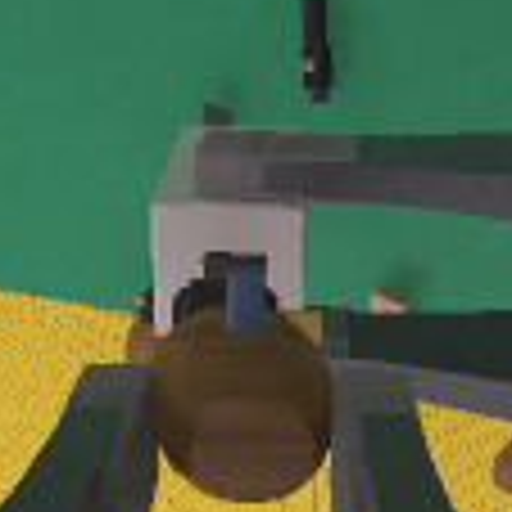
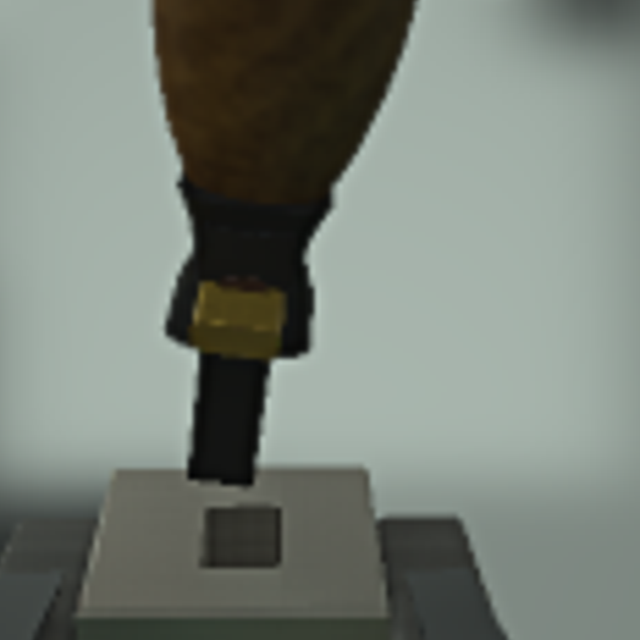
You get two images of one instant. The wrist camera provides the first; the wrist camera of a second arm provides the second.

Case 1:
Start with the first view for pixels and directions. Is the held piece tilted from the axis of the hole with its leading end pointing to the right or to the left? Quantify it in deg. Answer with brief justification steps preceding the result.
Leading end at (219, 294)
50 mm back along its center line: (238, 386)
If it were straight, that would be at (199, 424)
The difference has a component of 33.8 px to the right
At about 6.44 px/mm, that's 33.8 / 6.44 = 5.2 mm
Its rear end leans asin(5.2 / 50) = 6° that way, so its leading end points to the left
=> 6 degrees left
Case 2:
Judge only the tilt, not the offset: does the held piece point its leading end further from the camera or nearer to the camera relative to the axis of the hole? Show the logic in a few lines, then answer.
Leading end at (219, 294)
50 mm back along its center line: (238, 386)
If it were straight, that would be at (199, 424)
The difference has a component of 40.0 px nearer to the camera
At about 5.5 px/mm, that's 40.0 / 5.5 = 7.3 mm
Its rear end leans asin(7.3 / 50) = 8° that way, so its leading end points further from the camera
=> Further
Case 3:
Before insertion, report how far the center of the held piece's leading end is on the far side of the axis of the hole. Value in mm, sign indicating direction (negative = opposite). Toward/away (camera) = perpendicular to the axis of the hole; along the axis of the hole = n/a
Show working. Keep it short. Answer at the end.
The first view: leading end at (219, 294), hole at (234, 271)
The second view: leading end at (224, 454), hole at (241, 535)
Let g be the gap along the axis, d the offset away from the first view's camera, and s the offset to the right in the first view
s ≈ -2.3 mm
In the first view it looks 5.1 mm out along the axis: 0.39 g + 0.92 d + 0.01 s = 5.1
In the second view it looks 8.6 mm out along the axis: 0.87 g + 0.09 d - 0.49 s = 8.6
Solving: g = 8.4 mm, d = 2.0 mm
=> +2.0
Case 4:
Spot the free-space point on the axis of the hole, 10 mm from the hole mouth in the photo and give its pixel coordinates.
(232, 290)
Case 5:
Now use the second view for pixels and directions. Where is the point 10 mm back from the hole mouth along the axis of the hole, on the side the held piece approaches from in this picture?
(239, 451)
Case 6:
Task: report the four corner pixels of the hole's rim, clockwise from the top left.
(205, 506), (280, 505), (281, 567), (199, 568)
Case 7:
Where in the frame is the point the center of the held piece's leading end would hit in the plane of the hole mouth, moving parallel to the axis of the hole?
(226, 524)
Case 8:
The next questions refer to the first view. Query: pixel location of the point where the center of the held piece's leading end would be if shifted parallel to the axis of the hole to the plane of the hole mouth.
(222, 278)
